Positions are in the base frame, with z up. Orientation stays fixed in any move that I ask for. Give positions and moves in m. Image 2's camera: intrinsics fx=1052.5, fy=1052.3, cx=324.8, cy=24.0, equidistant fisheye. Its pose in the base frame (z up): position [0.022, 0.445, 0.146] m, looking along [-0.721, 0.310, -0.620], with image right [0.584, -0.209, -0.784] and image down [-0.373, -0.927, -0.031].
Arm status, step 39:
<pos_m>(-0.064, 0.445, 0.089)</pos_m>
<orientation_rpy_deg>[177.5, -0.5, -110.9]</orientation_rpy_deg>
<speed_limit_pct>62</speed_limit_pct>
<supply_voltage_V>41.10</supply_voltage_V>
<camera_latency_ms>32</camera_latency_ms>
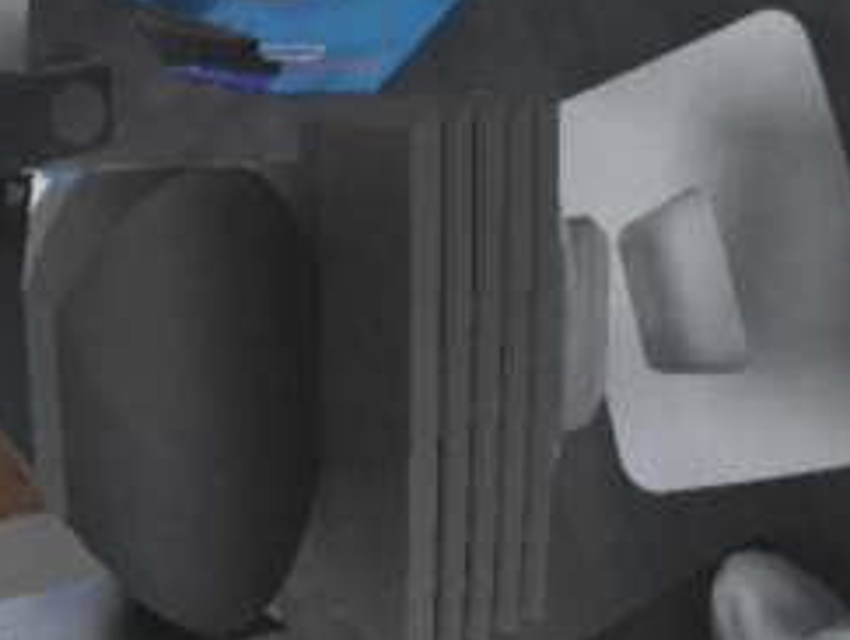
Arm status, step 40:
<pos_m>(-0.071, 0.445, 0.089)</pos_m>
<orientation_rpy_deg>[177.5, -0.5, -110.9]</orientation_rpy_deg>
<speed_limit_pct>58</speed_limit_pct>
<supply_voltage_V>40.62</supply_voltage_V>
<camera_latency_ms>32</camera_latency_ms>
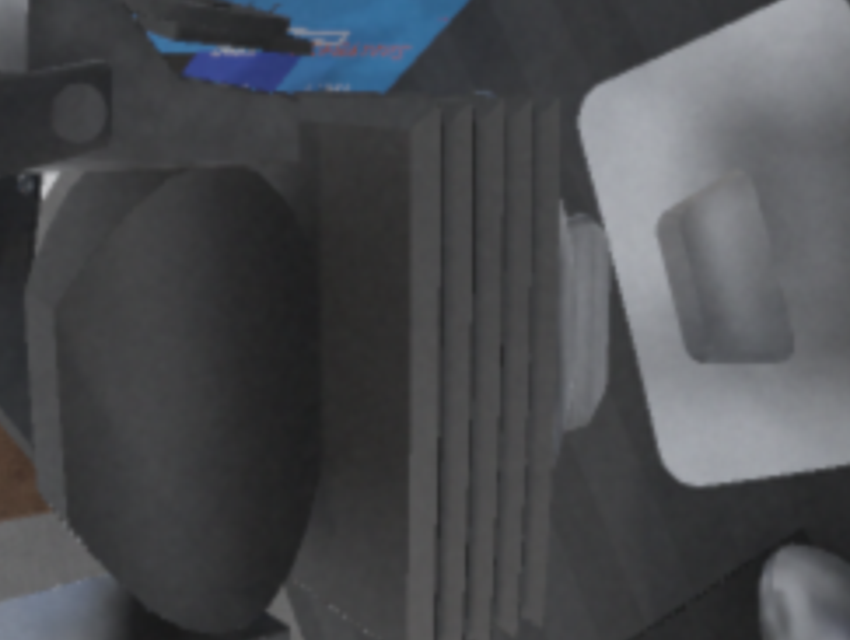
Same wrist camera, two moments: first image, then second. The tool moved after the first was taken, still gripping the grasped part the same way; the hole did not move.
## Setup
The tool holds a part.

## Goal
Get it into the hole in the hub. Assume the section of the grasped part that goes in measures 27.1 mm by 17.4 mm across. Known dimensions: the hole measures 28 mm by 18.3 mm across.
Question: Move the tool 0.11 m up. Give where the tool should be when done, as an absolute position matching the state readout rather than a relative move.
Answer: (-0.071, 0.445, 0.199)
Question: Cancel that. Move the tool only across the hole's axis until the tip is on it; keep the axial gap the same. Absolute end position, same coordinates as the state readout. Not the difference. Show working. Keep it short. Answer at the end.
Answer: Now at (-0.071, 0.445, 0.089)
Move by (0.009, -0.002, 0.000)
x: -0.071 + 0.009 = -0.062
y: 0.445 - 0.002 = 0.443
z: 0.089 + 0.000 = 0.089
=> (-0.062, 0.443, 0.089)
